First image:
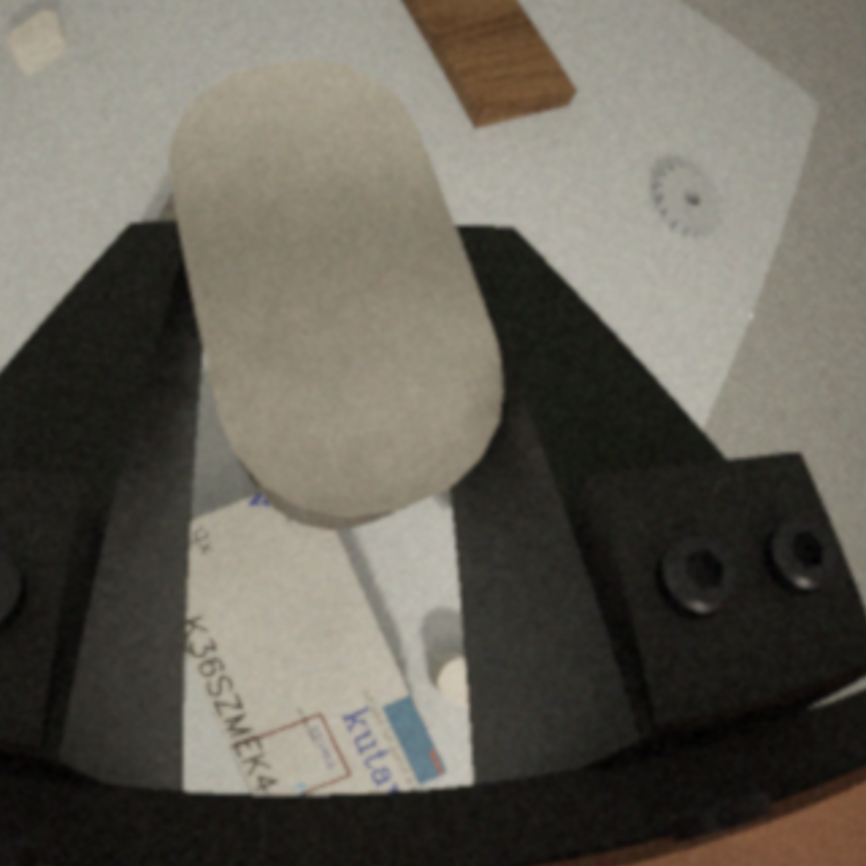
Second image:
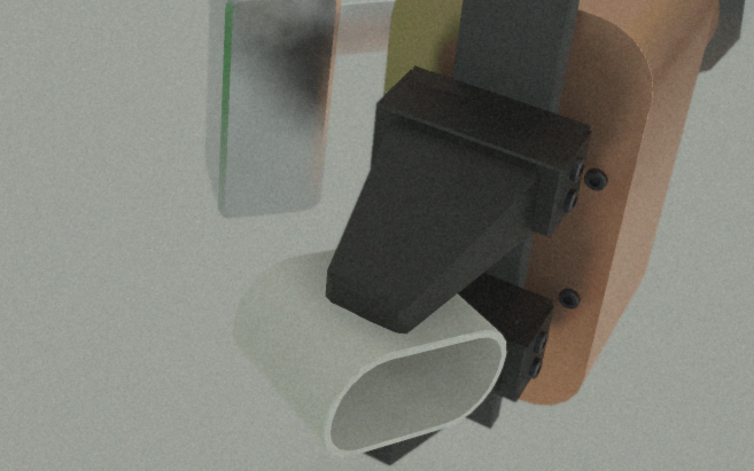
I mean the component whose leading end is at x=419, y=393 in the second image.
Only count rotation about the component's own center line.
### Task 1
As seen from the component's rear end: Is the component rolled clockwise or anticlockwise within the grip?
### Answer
anticlockwise
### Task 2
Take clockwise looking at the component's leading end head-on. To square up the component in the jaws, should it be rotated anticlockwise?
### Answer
yes
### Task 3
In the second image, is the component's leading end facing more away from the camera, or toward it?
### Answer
toward
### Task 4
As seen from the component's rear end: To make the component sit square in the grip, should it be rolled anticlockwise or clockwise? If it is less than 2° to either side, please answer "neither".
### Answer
clockwise
